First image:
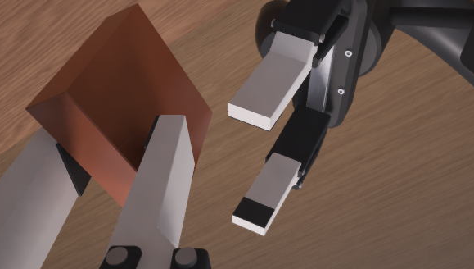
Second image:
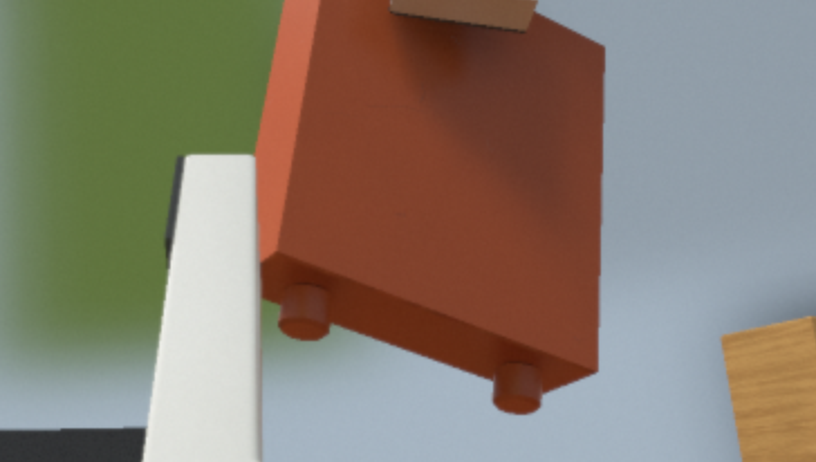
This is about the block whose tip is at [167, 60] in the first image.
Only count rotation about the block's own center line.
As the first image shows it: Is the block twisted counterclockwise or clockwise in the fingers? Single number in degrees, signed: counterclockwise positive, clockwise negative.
24
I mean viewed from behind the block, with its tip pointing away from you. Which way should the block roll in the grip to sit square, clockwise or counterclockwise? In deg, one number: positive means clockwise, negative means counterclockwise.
24
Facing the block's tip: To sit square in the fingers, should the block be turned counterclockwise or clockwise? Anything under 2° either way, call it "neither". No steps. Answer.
counterclockwise
